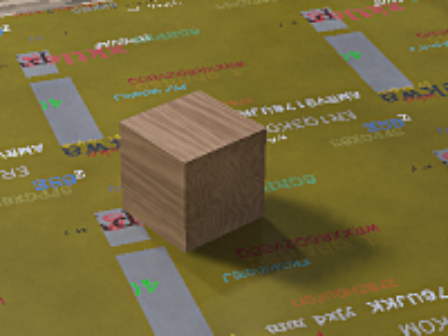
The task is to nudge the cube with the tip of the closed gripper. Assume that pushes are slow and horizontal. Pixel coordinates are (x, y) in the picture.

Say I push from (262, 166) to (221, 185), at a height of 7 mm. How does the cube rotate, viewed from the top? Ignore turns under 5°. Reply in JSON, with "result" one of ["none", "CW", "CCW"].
{"result": "none"}
